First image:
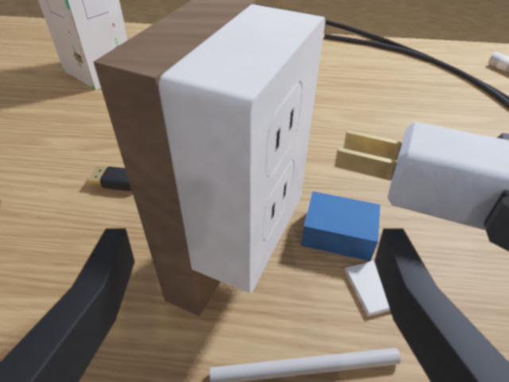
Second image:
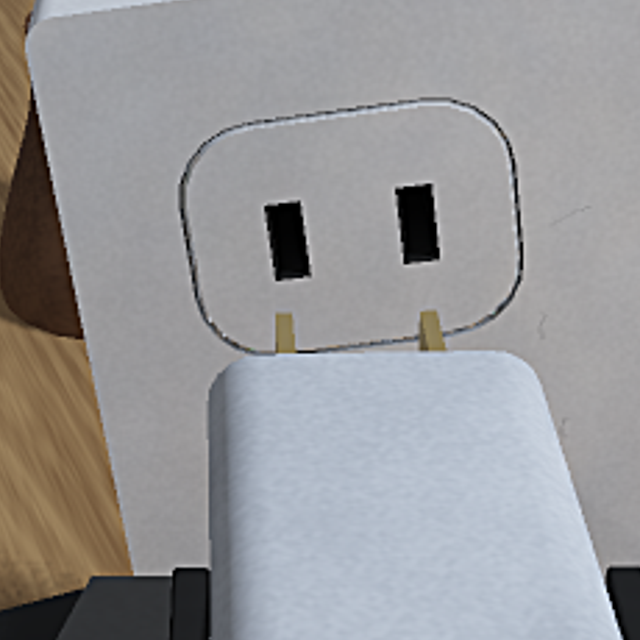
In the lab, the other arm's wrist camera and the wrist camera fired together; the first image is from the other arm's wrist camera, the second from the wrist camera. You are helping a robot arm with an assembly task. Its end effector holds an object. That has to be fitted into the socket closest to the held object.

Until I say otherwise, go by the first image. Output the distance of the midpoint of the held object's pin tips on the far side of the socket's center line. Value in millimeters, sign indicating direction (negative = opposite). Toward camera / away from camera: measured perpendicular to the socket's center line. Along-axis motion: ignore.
0
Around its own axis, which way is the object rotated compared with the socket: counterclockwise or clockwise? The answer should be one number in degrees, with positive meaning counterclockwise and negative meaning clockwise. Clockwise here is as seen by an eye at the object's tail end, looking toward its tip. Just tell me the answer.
-8
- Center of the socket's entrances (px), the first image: (284, 129)
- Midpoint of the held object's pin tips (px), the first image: (340, 148)
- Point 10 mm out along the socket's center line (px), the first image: (312, 136)
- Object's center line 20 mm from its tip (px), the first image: (403, 162)
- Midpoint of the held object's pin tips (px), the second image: (355, 341)
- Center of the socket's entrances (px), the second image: (352, 232)
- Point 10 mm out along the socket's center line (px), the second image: (358, 281)
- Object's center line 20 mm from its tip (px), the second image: (373, 458)
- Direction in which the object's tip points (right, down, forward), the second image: [-0.01, -0.44, 0.90]
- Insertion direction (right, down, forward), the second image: [0.00, -0.47, 0.88]
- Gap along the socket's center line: 20 mm
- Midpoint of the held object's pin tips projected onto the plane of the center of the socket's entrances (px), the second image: (343, 240)
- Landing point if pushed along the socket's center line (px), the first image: (283, 132)
